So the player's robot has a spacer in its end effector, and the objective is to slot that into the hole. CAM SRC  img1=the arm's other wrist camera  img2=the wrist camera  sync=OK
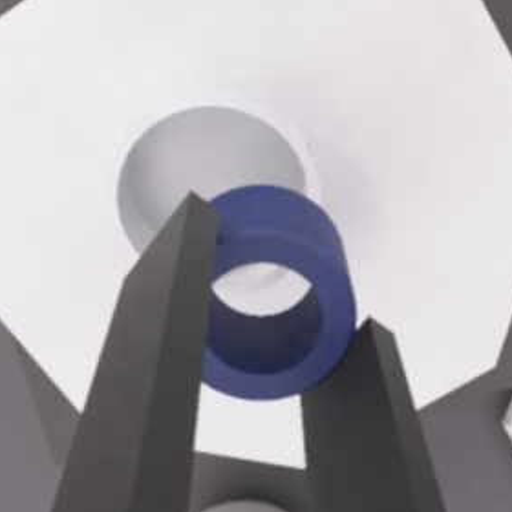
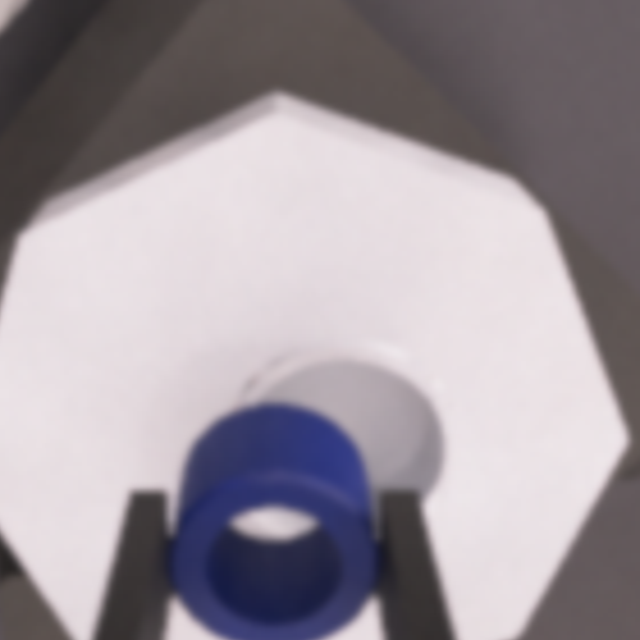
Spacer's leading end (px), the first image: (261, 265)
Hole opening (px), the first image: (213, 201)
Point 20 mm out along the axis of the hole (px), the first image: (207, 249)
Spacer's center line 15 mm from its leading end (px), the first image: (261, 309)
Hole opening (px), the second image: (342, 454)
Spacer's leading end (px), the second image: (274, 486)
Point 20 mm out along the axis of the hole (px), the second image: (352, 533)
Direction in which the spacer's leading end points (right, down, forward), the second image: [0.00, -0.40, 0.92]
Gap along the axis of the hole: 10.2 mm
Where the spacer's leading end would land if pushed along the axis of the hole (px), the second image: (274, 449)
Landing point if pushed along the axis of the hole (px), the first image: (260, 240)
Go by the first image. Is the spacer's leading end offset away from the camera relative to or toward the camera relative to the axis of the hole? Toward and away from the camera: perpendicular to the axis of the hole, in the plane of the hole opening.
Away
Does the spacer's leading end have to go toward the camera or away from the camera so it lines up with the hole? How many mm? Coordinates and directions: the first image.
Toward, 5.9 mm
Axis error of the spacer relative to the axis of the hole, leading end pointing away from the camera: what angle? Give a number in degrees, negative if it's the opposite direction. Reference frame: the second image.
0.0
